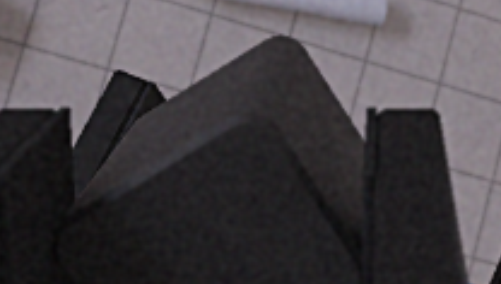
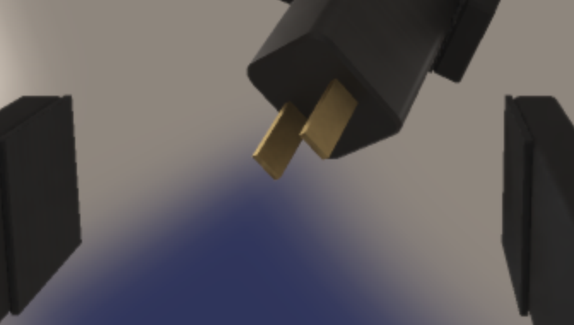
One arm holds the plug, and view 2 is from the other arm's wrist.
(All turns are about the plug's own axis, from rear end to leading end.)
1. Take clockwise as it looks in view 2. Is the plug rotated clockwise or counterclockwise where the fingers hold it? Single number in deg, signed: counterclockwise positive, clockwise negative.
-31.9
